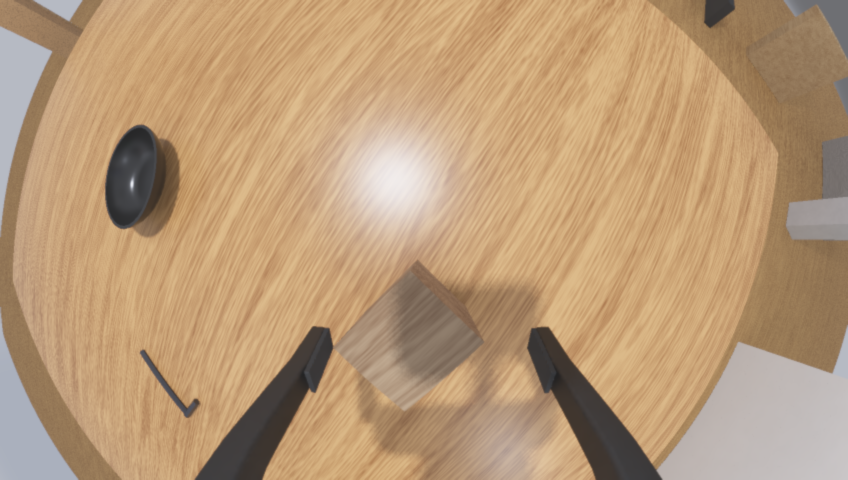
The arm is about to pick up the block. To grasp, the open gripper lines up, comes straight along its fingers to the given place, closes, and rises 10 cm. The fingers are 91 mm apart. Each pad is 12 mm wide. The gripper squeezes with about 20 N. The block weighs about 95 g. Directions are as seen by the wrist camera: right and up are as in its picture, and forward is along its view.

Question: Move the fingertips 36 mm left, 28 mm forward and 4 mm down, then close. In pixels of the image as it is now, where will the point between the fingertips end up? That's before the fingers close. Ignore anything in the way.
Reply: [364, 329]

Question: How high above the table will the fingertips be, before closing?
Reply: 37 mm

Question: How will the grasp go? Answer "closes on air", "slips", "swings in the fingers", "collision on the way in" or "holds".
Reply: collision on the way in
